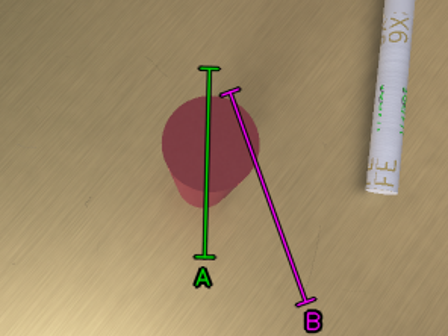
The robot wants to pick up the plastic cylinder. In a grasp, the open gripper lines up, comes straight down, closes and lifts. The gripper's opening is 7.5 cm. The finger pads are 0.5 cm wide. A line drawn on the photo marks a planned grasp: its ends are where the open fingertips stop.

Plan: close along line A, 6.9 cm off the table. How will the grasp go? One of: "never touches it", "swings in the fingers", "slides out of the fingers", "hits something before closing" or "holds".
holds
